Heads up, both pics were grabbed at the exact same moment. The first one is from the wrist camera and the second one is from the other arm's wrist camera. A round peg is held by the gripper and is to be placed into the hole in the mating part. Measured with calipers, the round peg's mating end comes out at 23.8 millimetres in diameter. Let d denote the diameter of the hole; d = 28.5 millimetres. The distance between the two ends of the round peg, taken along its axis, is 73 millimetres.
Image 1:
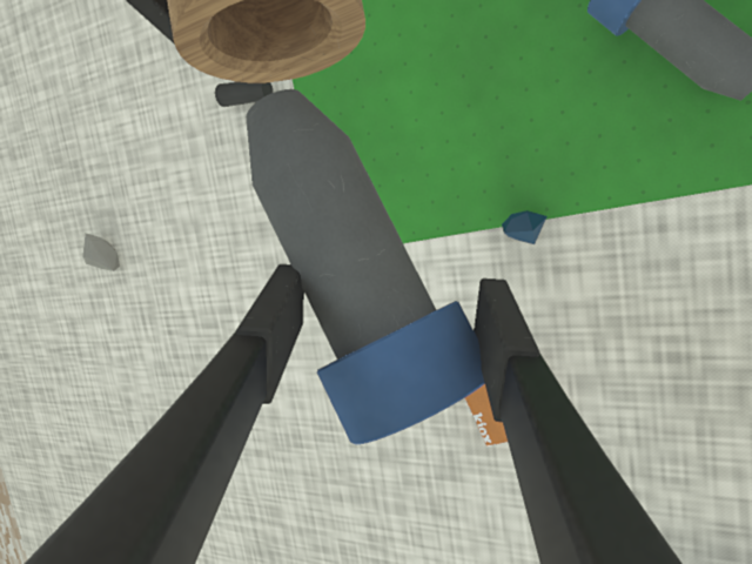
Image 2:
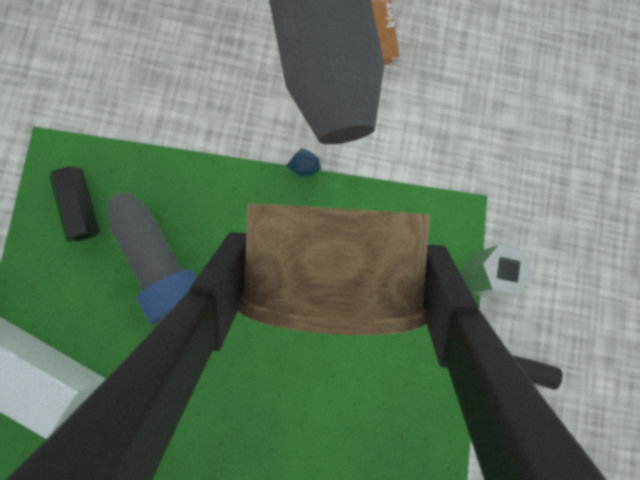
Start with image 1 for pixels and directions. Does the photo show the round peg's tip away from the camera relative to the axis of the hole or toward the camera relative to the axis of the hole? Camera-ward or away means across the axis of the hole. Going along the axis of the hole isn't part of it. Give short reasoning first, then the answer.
Image 1: tip at (274, 107), hole at (272, 38)
Image 2: tip at (346, 135), hole at (338, 209)
Let g be the gap along the axis, d the offset away from image 1's camera, and s the offset to the right in image 1
s ≈ -2.2 mm
In image 1 it looks 14.0 mm out along the axis: 0.87 g + 0.49 d = 14.0
In image 2 it looks 17.3 mm out along the axis: 1.0 g - 0.01 d = 17.3
Solving: g = 17.3 mm, d = -2.1 mm
So: Toward
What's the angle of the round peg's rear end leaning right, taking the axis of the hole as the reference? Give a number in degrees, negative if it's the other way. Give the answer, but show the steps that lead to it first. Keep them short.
Tip at (274, 107)
50 mm back along its center line: (374, 308)
If it were straight, that would be at (311, 329)
The difference has a component of 64.8 px right
At about 4.67 px/mm, that's 64.8 / 4.67 = 13.9 mm
Its rear end leans asin(13.9 / 50) = 16° that way, so its tip points left
So: 16
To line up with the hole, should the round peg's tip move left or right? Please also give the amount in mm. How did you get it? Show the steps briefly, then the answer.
Tip at (274, 107), hole at (272, 38)
Gap along the axis ≈ 17.3 mm
Pushed straight in, it lands at (261, 34)
Its miss has a component of 10.0 px left
Scale that way ≈ 4.44 px/mm
Offset = 10.0 / 4.44 = 2.3 mm
So: Right, 2.3 mm
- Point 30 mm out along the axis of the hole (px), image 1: (294, 163)
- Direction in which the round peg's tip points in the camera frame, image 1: [-0.44, -0.89, 0.08]
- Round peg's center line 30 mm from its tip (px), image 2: (322, 14)
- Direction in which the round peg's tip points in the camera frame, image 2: [0.19, 0.98, -0.07]
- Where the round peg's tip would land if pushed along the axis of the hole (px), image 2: (342, 209)
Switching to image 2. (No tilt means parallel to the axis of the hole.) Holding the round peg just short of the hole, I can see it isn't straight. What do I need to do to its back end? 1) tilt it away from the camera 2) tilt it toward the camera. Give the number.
2
